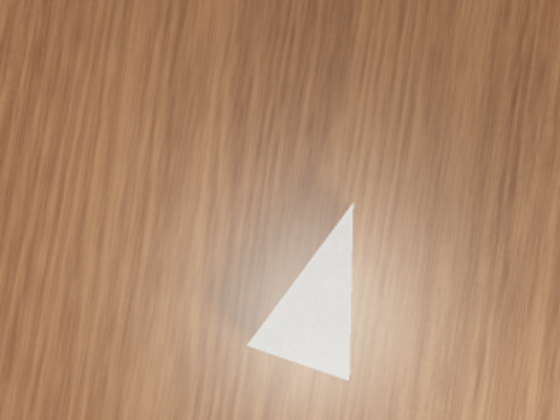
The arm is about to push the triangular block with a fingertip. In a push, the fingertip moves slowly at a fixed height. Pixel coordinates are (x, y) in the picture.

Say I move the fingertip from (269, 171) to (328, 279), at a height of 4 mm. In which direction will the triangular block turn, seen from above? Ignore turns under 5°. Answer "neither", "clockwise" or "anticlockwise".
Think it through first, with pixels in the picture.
In the picture, it goes mostly down.
The center of mass is at (316, 310).
The push's line passes right of the center of mass.
Pushing down, right of the center of mass, turns it clockwise.
Answer: clockwise
